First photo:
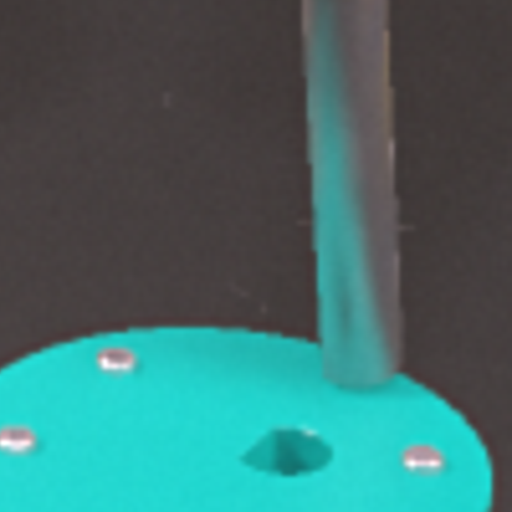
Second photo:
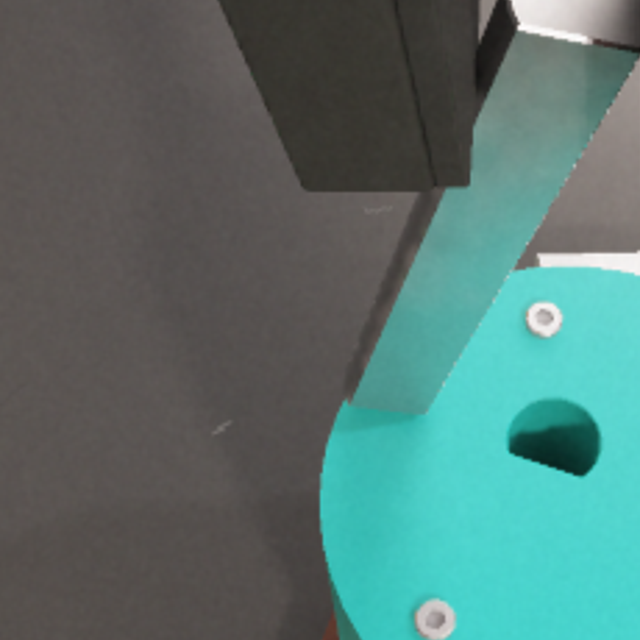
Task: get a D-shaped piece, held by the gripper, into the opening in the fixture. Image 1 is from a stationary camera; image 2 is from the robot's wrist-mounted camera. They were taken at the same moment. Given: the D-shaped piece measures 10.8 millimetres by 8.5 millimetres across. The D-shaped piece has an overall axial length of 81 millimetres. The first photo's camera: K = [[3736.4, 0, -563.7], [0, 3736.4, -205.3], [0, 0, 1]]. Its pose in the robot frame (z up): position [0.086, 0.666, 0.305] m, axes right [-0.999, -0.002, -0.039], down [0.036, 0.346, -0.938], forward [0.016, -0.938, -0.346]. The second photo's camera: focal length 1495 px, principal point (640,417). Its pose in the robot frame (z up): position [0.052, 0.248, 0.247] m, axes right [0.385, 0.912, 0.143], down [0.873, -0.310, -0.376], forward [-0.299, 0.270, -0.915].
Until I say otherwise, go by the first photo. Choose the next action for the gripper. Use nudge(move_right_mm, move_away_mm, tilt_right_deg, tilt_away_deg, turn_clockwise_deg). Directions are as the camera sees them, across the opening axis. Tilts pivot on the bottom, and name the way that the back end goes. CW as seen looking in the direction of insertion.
nudge(-8.0, -18.8, 5, 10, 16)
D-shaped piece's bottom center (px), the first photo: (356,360)
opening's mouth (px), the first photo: (282,449)
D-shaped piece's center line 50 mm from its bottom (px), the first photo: (337,8)
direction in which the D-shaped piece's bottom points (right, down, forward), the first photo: [0.16, 0.87, 0.47]
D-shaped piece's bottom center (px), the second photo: (388,386)
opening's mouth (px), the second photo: (554,441)
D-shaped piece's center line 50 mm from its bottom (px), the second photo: (482,199)
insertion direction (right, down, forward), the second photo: [-0.14, 0.38, 0.92]
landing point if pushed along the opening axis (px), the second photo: (388,394)
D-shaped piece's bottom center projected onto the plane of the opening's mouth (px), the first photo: (355,376)
